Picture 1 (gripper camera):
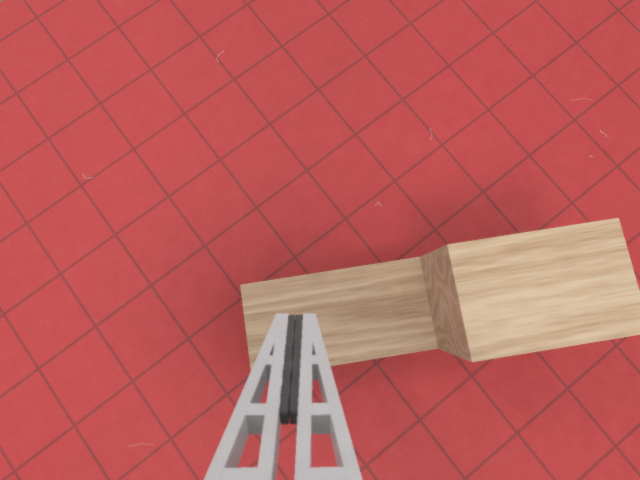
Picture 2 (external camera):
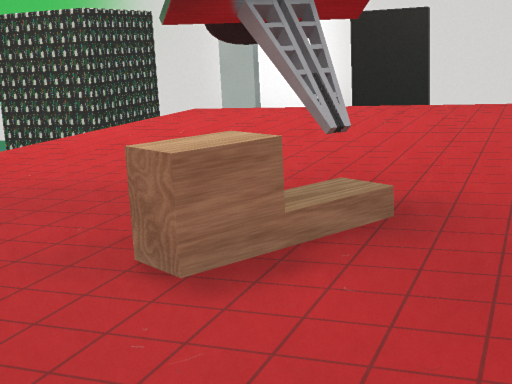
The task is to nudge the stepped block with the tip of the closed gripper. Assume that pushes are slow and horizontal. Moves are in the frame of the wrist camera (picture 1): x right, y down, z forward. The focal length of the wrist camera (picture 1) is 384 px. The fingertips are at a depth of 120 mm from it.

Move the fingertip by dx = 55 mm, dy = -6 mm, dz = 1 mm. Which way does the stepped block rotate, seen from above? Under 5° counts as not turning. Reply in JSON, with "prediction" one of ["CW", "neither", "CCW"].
{"prediction": "neither"}
